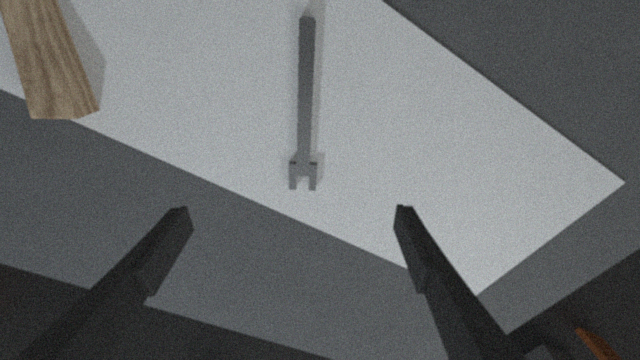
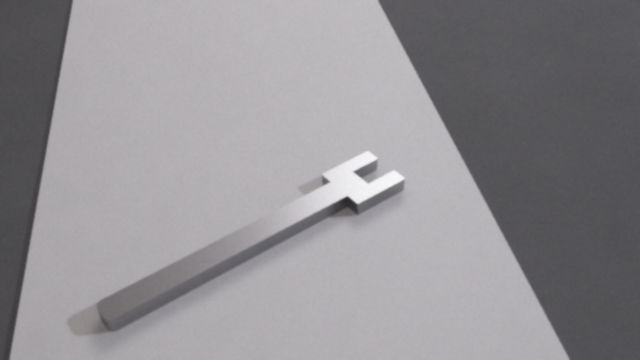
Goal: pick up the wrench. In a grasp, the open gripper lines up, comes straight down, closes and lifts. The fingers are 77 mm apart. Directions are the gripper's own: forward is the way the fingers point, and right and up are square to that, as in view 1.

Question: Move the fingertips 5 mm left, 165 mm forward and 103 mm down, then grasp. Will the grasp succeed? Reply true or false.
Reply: false

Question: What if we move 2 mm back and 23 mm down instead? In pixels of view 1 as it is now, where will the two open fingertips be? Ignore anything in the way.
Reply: [203, 265] and [387, 263]

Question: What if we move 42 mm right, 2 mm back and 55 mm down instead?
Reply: [306, 312] and [468, 310]

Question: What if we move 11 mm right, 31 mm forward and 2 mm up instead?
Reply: [240, 173] and [400, 172]

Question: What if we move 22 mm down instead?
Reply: [204, 259] and [387, 257]

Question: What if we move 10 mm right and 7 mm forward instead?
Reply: [223, 206] and [414, 205]

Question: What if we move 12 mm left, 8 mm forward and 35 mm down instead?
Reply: [191, 266] and [355, 264]

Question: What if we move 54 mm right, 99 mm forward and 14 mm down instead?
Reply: [326, 147] and [432, 147]
